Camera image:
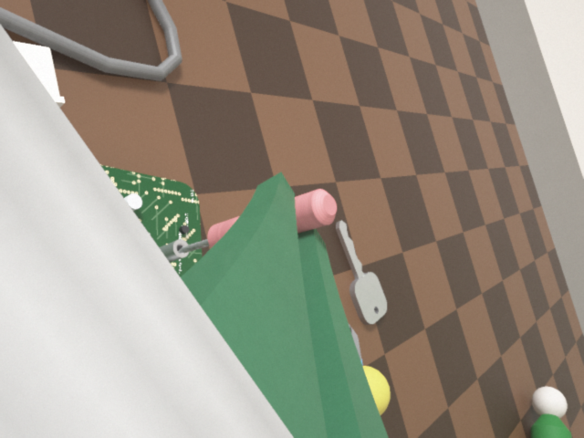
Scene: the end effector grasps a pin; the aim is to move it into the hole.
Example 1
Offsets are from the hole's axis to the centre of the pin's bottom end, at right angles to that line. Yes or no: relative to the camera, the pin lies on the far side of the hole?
No

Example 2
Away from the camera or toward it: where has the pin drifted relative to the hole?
Toward it

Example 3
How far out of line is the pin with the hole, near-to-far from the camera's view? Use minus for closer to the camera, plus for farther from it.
-2 mm

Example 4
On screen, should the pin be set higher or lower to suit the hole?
higher

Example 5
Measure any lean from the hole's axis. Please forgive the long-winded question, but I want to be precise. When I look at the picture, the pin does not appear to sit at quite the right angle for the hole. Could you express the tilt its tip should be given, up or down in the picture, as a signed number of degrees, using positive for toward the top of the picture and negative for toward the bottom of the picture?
-2°

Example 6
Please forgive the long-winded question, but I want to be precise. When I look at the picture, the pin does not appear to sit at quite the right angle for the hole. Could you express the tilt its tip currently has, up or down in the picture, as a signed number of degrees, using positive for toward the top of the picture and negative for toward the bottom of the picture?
+2°

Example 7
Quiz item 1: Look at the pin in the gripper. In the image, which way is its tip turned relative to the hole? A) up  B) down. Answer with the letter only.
A
